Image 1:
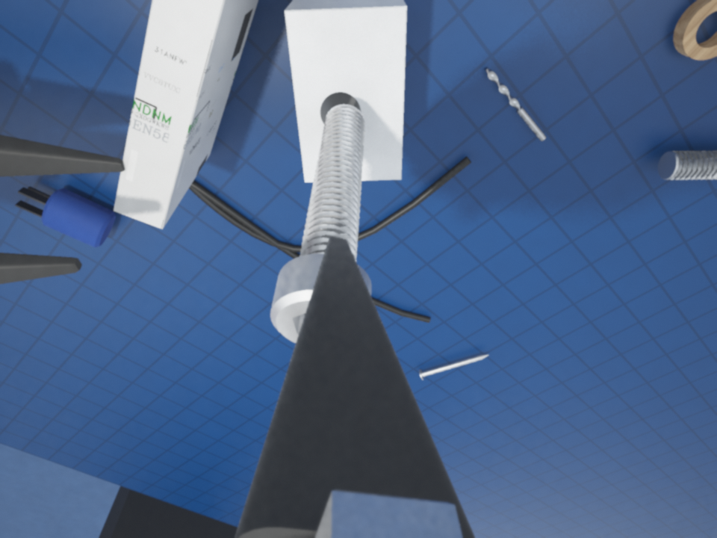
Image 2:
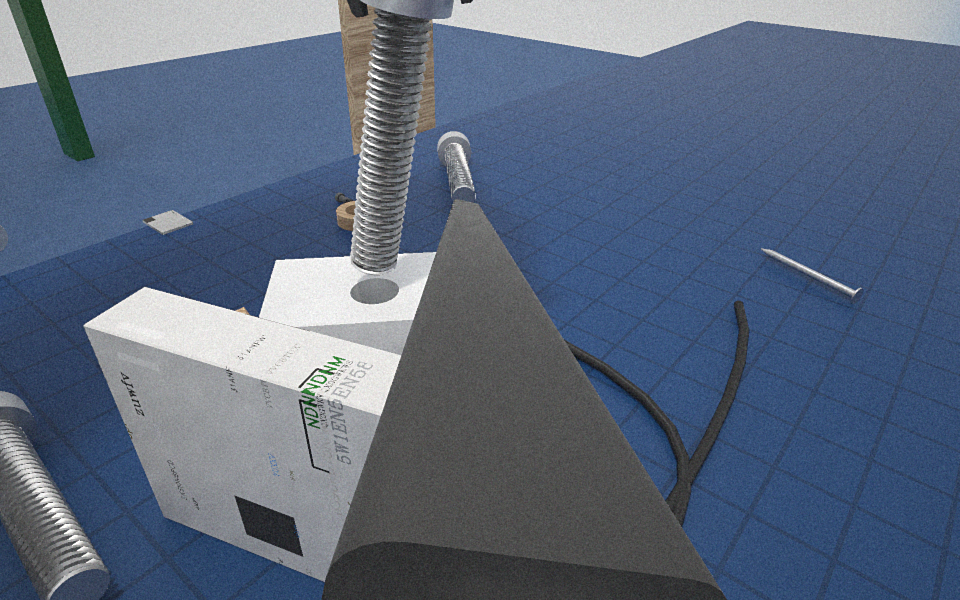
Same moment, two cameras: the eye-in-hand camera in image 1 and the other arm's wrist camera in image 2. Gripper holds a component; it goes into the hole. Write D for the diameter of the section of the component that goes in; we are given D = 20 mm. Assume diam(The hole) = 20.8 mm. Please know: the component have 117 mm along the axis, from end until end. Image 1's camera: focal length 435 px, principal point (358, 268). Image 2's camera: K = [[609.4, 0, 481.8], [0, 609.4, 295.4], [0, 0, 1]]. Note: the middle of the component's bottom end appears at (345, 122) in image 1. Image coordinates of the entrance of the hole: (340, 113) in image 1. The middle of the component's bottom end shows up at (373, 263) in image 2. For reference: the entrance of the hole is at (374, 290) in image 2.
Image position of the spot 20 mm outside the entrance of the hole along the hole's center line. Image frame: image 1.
(339, 127)
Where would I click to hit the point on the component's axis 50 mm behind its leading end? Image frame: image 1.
(337, 187)
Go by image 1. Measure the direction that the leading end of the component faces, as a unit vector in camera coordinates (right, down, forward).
[0.05, -0.75, 0.66]
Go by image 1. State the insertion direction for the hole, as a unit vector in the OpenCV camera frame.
[0.00, -0.62, 0.78]
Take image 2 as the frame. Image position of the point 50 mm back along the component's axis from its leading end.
(387, 151)
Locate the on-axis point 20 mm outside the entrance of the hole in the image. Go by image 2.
(370, 249)
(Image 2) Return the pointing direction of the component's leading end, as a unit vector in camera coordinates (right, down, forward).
[-0.20, 0.80, 0.56]
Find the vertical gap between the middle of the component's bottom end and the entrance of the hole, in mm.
12 mm
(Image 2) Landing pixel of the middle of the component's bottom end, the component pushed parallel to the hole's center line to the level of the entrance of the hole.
(375, 287)
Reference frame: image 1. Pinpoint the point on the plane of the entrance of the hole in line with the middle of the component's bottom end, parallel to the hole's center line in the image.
(345, 113)
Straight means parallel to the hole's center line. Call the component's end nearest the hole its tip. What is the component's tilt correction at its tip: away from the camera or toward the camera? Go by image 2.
The tip needs 3.8° toward the camera.
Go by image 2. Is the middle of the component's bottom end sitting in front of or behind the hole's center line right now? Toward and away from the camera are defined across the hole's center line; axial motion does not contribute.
Behind
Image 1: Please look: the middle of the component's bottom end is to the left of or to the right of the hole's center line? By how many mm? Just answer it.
Right, 3 mm
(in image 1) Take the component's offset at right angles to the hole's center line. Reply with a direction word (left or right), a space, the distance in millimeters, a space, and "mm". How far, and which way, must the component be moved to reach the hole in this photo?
left 3 mm
